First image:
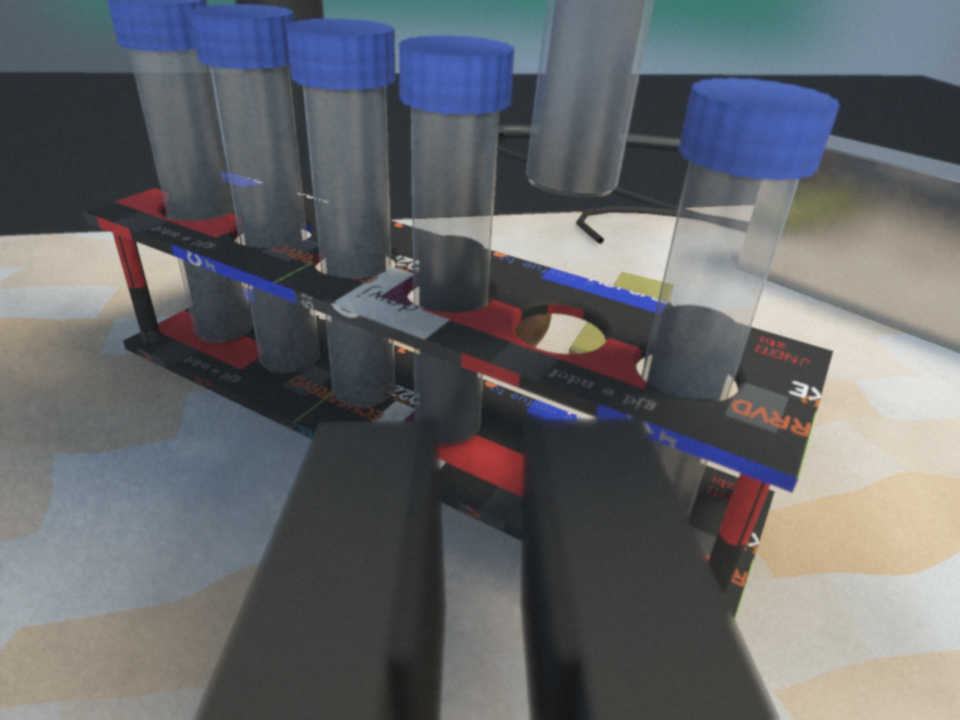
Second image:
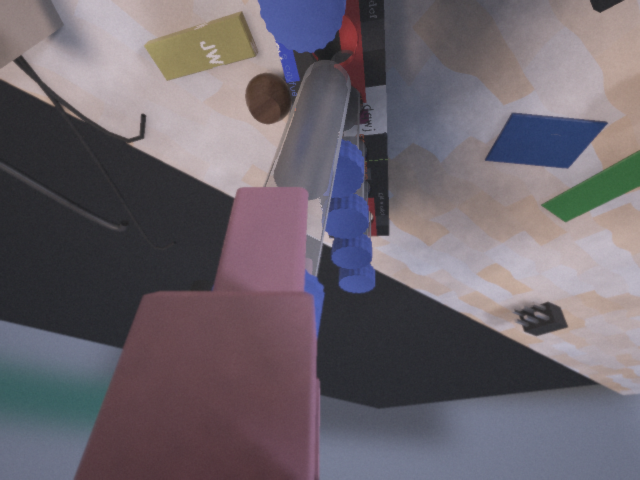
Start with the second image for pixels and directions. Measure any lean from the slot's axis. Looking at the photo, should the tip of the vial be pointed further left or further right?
It should be pointed further left.

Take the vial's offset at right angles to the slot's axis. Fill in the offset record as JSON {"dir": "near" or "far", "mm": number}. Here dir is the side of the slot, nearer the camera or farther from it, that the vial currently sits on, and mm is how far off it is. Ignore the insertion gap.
{"dir": "far", "mm": 1.9}
